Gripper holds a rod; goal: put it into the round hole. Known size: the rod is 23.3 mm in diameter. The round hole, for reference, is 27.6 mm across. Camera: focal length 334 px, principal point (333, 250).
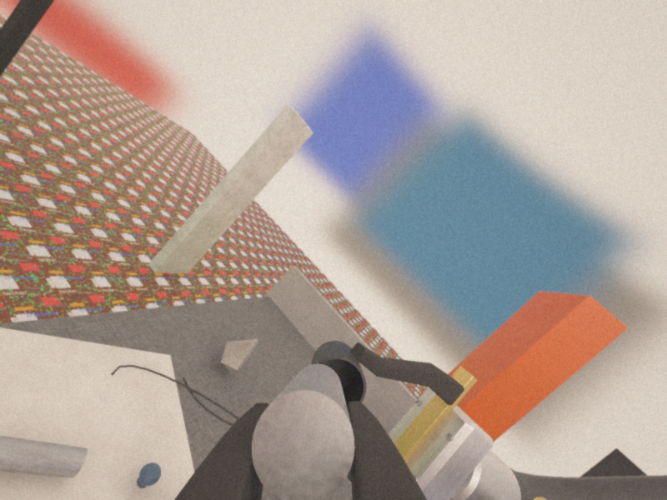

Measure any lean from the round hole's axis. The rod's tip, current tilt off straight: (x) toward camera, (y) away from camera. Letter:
y
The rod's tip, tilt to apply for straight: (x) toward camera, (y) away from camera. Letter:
x
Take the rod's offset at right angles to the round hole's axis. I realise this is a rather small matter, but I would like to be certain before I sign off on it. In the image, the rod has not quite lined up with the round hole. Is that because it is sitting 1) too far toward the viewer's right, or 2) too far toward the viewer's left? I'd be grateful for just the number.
2
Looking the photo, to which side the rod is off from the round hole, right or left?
Left
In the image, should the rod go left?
No
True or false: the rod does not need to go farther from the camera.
False
